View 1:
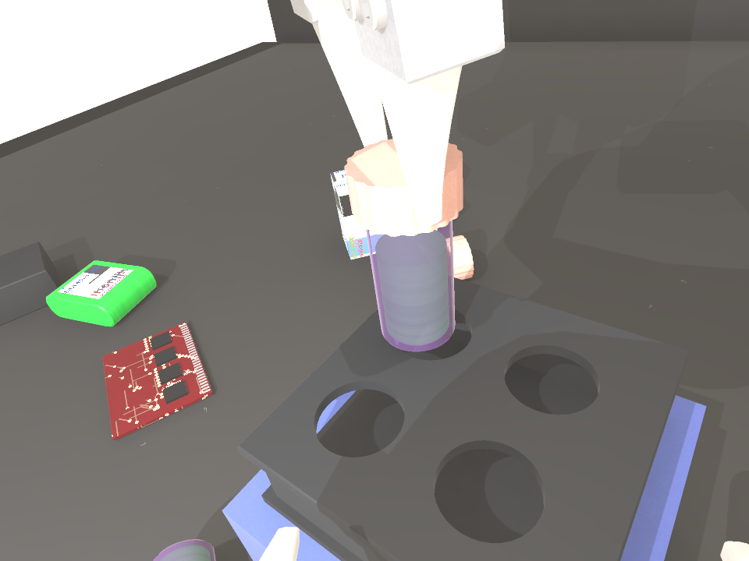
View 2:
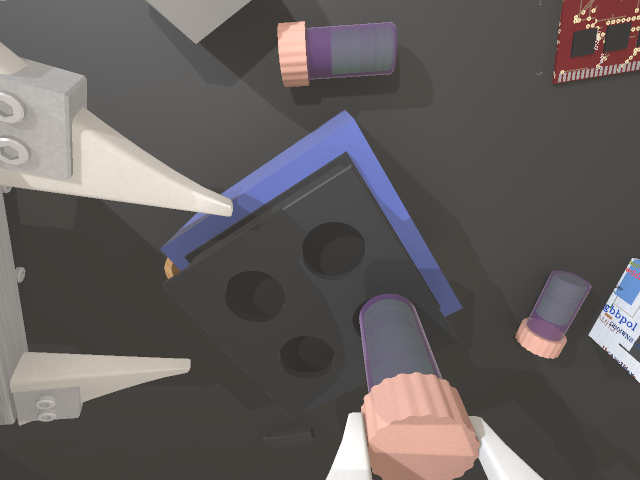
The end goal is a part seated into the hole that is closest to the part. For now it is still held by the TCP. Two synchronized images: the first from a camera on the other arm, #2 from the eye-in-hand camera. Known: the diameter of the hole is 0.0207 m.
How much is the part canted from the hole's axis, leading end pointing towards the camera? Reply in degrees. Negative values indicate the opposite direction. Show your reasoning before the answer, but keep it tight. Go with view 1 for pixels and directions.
If it were straight, the part would be seen about 47° from end-on
It's seen about 46° from end-on
Its rear end leans 47 - 46 = 1° towards the camera, so its leading end points away from the camera
Final answer: -1
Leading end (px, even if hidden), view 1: (418, 327)
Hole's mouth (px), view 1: (432, 331)
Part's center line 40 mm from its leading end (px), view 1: (405, 191)
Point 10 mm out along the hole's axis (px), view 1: (429, 302)
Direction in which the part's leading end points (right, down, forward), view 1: [0.12, 0.78, 0.61]
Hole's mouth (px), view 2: (382, 320)
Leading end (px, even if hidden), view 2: (387, 315)
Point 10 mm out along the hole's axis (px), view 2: (386, 340)
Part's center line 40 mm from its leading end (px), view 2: (414, 422)
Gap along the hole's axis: 1.8 mm
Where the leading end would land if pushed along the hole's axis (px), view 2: (386, 312)
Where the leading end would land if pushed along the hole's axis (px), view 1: (418, 332)
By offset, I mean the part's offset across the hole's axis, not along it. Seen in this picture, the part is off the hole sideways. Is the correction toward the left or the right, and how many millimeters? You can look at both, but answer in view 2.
Toward the left, 2.1 mm
